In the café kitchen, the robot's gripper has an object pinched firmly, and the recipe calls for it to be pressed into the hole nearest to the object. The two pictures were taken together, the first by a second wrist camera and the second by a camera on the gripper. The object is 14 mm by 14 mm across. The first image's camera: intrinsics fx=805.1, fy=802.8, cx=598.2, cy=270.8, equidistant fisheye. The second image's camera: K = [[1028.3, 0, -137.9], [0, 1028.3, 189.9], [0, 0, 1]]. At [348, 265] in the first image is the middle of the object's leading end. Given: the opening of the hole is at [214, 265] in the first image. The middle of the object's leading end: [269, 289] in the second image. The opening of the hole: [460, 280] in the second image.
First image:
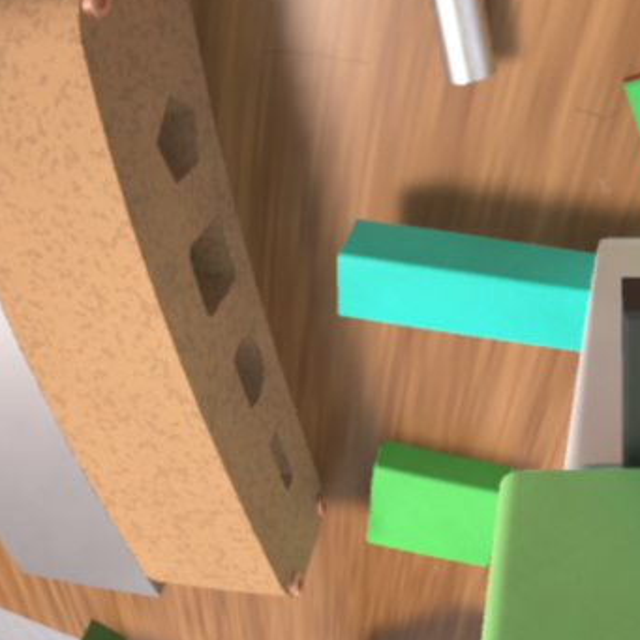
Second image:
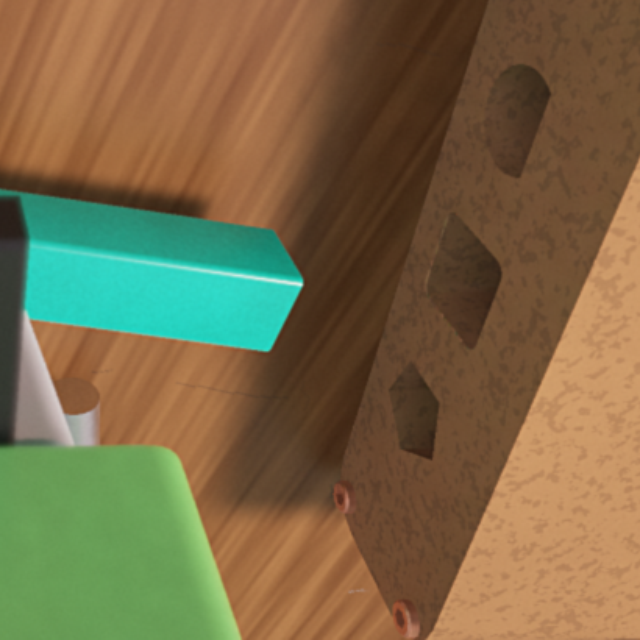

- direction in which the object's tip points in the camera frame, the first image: [-0.99, -0.15, -0.09]
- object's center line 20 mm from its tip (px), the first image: [451, 281]
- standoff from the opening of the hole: 29.6 mm
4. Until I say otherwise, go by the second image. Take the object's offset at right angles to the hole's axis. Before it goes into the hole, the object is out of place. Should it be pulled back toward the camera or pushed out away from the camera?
Pushed out
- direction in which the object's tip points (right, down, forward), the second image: [0.99, 0.14, 0.09]
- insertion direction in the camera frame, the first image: [-1.00, 0.02, 0.01]
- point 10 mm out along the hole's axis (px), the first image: [258, 264]
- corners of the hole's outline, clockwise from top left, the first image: [219, 211], [238, 277], [210, 320], [187, 251]
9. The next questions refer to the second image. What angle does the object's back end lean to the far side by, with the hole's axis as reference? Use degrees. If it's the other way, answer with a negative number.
-7.1
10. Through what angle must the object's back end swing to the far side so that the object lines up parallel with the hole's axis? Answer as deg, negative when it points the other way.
7.1
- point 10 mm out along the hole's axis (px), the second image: [395, 281]
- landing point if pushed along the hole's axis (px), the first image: [211, 269]
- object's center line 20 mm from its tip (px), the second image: [143, 271]
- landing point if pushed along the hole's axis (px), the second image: [465, 286]
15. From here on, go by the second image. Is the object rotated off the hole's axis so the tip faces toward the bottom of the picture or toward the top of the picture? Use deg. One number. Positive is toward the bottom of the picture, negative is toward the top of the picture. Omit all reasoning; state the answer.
8.6
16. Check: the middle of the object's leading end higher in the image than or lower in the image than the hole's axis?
lower
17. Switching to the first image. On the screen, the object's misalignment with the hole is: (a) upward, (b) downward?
(b) downward
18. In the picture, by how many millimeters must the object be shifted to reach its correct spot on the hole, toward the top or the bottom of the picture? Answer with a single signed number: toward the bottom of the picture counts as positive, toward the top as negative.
-0.8 mm
